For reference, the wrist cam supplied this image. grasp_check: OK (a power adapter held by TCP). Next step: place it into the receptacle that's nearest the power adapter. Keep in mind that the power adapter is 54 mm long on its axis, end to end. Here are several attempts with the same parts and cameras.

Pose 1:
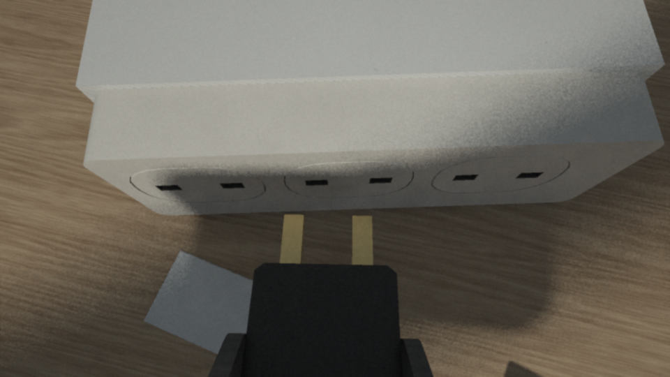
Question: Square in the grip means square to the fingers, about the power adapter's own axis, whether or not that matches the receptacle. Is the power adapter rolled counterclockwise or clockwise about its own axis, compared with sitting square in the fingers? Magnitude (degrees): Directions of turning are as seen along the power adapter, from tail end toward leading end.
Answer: counterclockwise, 2 deg
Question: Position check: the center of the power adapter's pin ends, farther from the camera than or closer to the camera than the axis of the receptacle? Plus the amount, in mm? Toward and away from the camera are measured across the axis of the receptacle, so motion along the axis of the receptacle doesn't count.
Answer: closer, 3.2 mm
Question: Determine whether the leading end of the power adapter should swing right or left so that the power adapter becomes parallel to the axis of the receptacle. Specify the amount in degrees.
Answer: left, 3 deg
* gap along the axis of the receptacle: 13.1 mm

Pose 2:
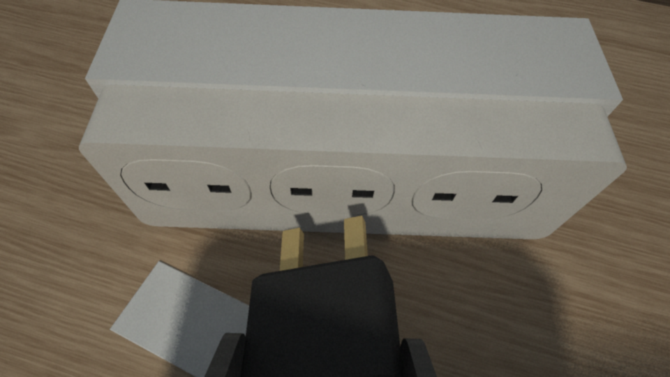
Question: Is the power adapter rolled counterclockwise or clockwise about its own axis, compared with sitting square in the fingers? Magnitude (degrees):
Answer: counterclockwise, 20 deg
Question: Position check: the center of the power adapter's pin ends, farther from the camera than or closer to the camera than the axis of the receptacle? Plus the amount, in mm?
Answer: closer, 0.4 mm
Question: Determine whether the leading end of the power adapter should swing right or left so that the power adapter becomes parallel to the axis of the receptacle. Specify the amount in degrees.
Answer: right, 2 deg
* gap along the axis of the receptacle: 13.1 mm
